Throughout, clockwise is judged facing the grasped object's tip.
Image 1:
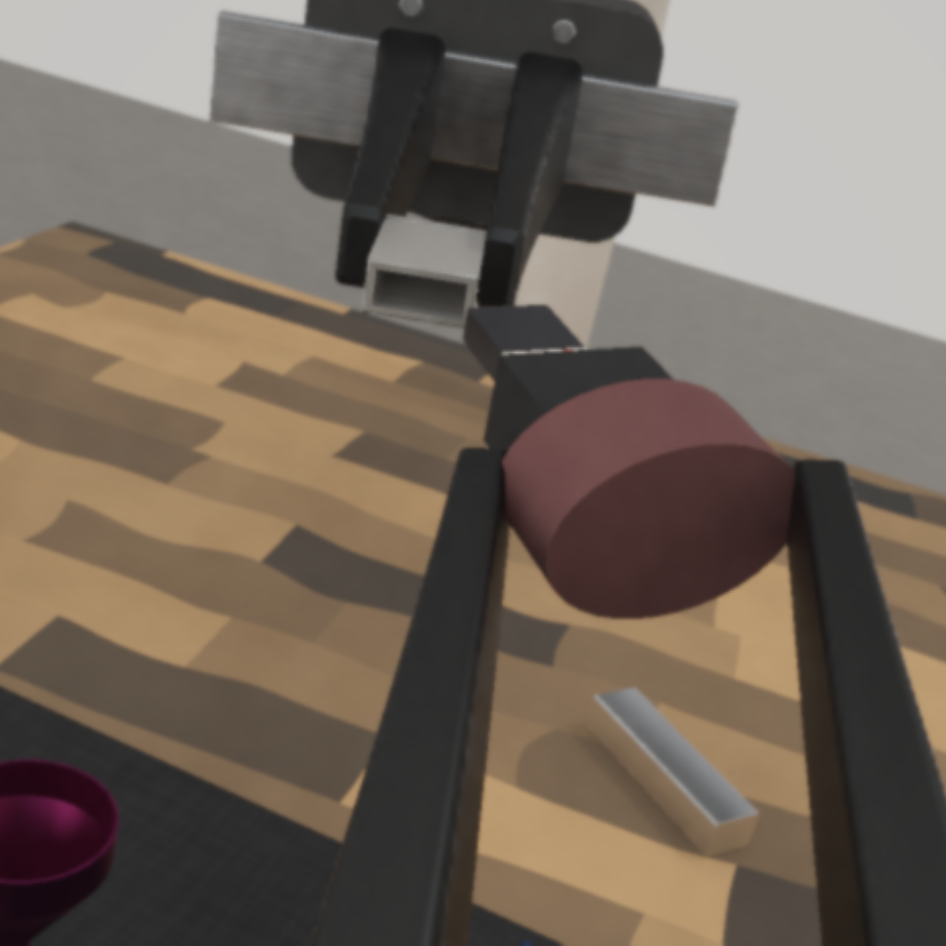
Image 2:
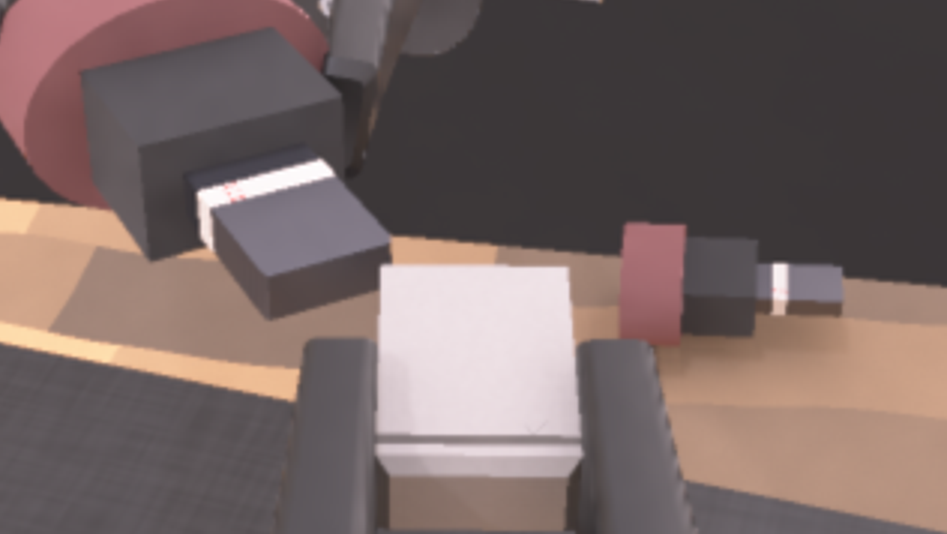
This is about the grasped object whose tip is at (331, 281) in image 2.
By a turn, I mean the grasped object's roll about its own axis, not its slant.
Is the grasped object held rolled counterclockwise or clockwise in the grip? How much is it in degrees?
Counterclockwise, 12 degrees
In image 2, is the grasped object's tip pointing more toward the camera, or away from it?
Toward
